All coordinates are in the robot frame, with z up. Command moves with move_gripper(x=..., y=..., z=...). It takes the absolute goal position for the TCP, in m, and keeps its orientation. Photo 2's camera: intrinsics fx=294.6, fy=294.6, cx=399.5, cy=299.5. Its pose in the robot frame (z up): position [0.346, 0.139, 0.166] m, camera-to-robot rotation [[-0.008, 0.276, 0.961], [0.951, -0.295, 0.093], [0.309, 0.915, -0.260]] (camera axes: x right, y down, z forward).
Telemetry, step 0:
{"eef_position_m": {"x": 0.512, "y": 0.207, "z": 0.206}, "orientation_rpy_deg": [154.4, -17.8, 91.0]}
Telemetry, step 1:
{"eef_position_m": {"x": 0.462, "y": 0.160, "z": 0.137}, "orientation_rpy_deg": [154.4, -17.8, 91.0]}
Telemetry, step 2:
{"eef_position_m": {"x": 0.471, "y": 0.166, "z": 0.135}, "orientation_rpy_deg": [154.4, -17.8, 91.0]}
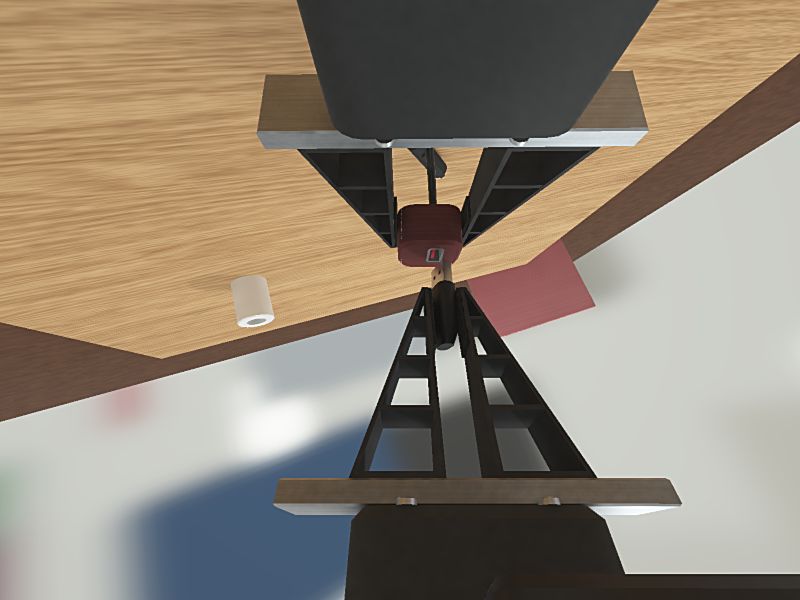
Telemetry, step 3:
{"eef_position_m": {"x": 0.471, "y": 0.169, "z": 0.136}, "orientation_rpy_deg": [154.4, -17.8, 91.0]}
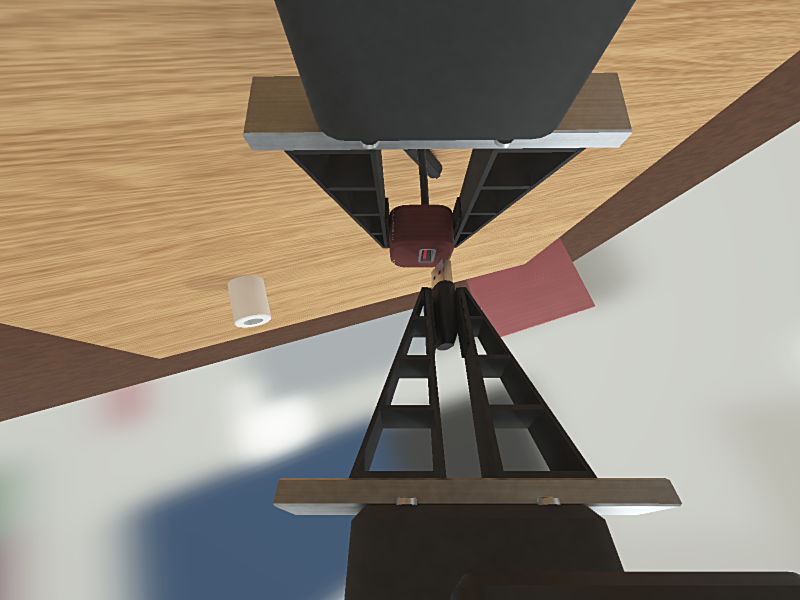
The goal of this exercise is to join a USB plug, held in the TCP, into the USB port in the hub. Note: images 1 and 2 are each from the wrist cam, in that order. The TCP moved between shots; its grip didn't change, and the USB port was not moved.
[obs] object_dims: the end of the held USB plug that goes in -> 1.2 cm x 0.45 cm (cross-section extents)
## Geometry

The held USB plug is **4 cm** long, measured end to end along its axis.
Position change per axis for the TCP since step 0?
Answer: {"x": -0.041, "y": -0.038, "z": -0.070}
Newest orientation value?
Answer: [154.4, -17.8, 91.0]
